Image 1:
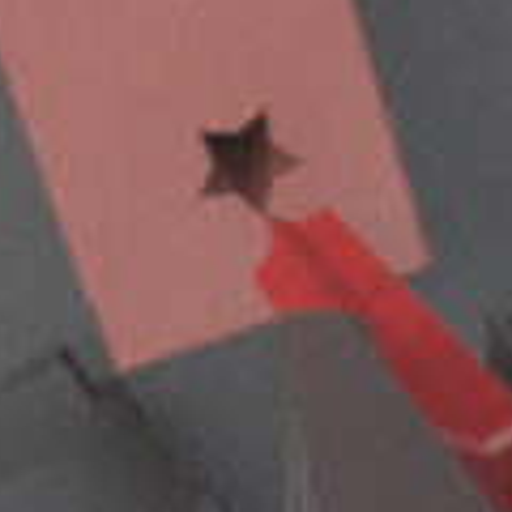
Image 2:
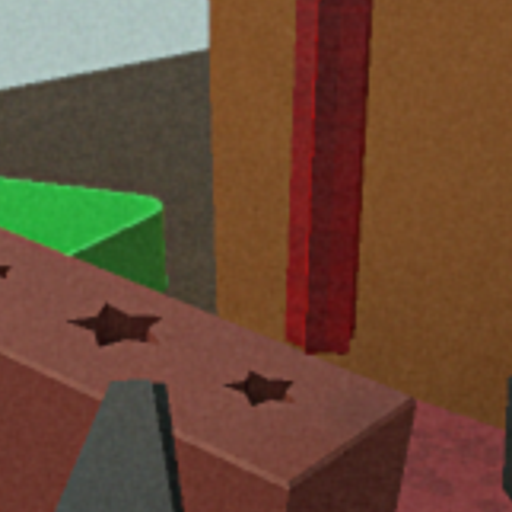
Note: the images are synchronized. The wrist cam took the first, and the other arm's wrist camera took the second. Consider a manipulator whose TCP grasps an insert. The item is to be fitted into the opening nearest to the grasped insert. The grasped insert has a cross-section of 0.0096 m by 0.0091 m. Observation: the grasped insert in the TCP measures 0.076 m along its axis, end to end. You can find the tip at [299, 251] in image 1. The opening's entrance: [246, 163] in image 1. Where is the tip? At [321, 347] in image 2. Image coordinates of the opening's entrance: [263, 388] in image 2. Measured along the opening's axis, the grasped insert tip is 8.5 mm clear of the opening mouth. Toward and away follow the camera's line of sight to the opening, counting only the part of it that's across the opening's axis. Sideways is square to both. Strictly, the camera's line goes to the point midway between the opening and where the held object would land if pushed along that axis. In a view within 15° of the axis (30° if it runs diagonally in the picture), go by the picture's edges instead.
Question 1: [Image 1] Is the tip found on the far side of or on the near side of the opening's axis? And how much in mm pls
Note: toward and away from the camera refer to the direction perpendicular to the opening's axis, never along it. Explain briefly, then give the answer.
Image 1: tip at [299, 251], opening at [246, 163]
Image 2: tip at [321, 347], opening at [263, 388]
Let g be the gap along the axis, d the offset away from image 1's camera, and s the offset to the right in image 1
s ≈ 0.9 mm
In image 1 it looks 9.5 mm out along the axis: 0.31 g + 0.95 d - 0.01 s = 9.5
In image 2 it looks 6.6 mm out along the axis: 0.88 g - 0.19 d + 0.43 s = 6.6
Solving: g = 8.6 mm, d = 7.2 mm
Answer: far side, 7.2 mm

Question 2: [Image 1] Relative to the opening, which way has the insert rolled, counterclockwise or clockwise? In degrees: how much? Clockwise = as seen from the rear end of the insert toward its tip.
clockwise, 13 degrees

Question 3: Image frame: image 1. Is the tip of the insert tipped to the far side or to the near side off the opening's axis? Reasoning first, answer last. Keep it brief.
If it were straight, the insert would be seen about 21° from end-on
It's seen about 14° from end-on
Its rear end leans 21 - 14 = 7° to the near side, so its tip points to the far side
Answer: far side
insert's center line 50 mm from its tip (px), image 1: [406, 384]
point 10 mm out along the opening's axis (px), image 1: [261, 194]
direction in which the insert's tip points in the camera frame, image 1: [-0.08, -0.21, 0.97]
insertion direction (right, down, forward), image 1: [-0.09, -0.35, 0.93]
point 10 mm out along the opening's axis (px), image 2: [272, 323]
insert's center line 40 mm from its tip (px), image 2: [335, 42]
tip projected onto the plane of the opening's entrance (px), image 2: [312, 402]
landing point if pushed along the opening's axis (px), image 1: [285, 223]

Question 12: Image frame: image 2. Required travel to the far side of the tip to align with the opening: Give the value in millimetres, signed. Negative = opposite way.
1.9

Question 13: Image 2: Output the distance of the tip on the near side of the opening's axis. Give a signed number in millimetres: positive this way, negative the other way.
1.9
